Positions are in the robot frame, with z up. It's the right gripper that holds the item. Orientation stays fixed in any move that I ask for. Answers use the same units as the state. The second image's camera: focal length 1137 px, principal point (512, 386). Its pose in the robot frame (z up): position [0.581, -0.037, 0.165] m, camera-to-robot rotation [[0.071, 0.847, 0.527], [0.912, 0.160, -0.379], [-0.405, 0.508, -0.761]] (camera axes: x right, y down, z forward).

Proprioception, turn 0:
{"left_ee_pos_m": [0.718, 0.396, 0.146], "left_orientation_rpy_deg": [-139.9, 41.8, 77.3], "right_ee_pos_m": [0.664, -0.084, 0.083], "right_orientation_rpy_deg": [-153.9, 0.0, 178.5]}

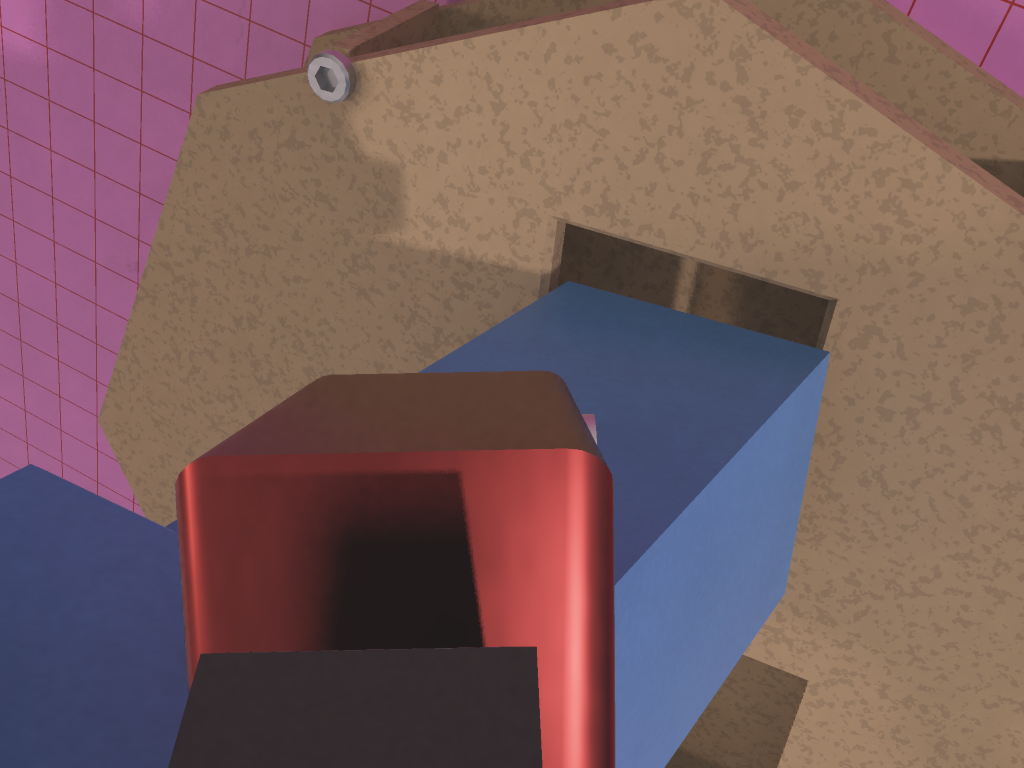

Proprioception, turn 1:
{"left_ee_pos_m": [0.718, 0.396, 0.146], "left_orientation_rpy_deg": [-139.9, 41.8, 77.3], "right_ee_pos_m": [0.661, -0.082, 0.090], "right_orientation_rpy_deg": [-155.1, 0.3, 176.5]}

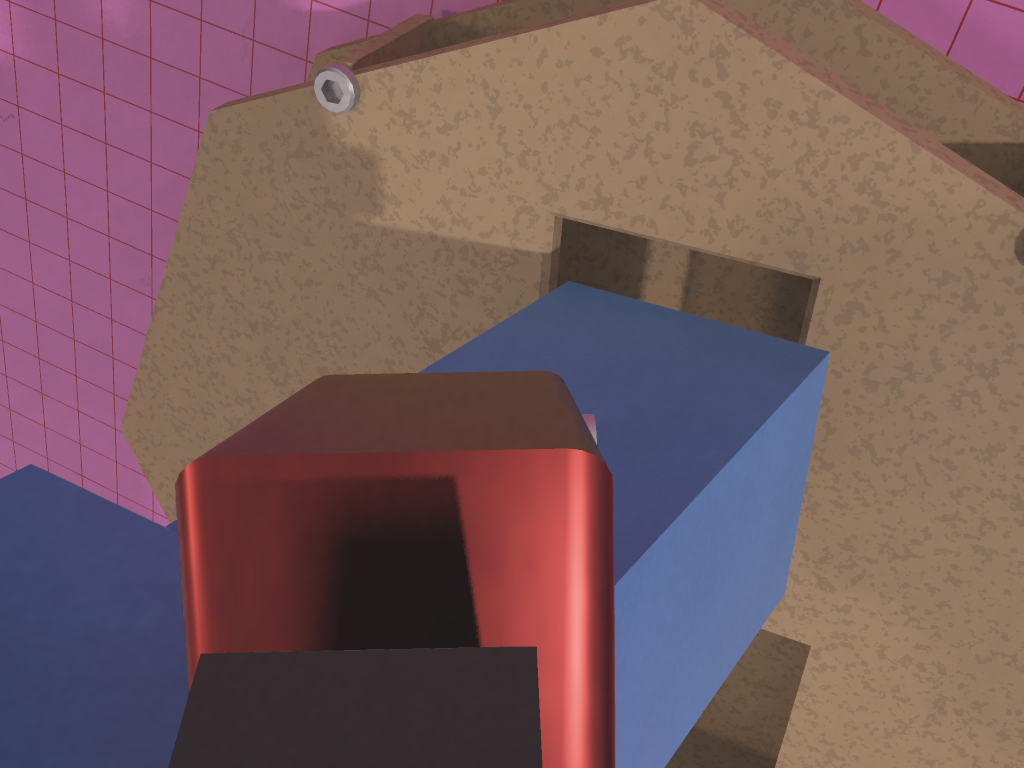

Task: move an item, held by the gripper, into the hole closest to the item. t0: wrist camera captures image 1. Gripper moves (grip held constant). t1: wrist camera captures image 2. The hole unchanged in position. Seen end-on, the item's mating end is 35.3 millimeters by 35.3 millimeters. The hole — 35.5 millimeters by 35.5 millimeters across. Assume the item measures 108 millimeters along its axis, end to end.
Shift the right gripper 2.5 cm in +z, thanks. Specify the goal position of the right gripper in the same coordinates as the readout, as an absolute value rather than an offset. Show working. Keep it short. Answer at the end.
Now at [0.661, -0.082, 0.090]
Move by [0.000, 0.000, 0.025]
x: 0.661 + 0.000 = 0.661
y: -0.082 + 0.000 = -0.082
z: 0.090 + 0.025 = 0.115
Answer: [0.661, -0.082, 0.115]
